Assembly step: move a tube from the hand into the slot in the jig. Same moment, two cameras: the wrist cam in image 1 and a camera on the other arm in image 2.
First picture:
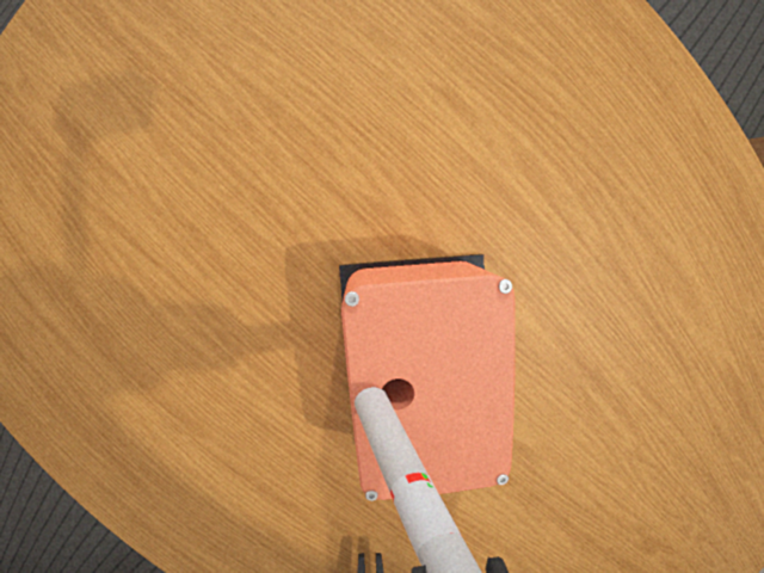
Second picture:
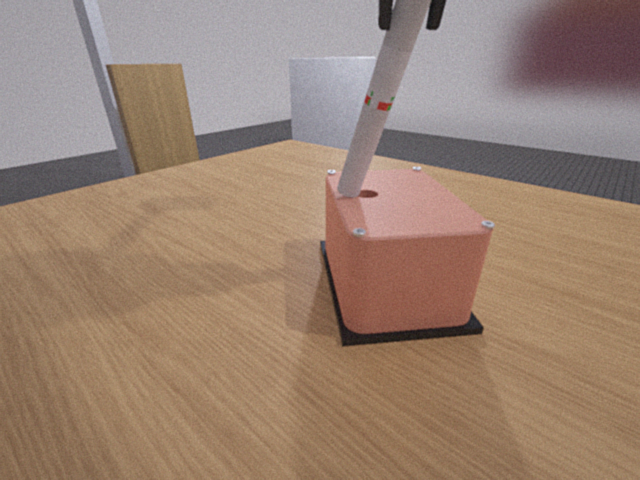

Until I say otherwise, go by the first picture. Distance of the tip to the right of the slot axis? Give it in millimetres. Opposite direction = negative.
-13.1
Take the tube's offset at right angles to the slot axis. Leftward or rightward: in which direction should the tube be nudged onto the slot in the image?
Rightward
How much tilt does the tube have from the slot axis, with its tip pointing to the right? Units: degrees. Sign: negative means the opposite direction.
-12.2
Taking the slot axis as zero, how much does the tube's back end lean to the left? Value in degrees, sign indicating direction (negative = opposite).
-12.2
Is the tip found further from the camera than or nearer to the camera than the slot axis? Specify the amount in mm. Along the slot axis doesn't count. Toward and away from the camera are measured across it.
Further, 0.3 mm
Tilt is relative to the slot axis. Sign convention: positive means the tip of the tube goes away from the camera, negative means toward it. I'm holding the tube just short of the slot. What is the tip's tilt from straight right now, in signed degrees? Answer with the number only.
-13.6
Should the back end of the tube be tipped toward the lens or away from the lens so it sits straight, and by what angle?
Toward the lens, 13.6°
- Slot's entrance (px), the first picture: [397, 394]
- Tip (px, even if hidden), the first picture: [370, 400]
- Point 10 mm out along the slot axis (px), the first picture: [399, 402]
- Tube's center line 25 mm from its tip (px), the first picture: [385, 433]
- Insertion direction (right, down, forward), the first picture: [-0.04, -0.15, 0.99]
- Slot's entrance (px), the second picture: [366, 193]
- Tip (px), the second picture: [347, 191]
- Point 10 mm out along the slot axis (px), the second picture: [367, 179]
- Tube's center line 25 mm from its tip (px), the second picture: [359, 158]
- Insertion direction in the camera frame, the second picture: [0.01, 0.88, 0.48]
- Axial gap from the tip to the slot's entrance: 2.3 mm
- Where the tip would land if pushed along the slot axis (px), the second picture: [347, 195]
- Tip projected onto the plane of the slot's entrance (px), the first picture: [370, 398]
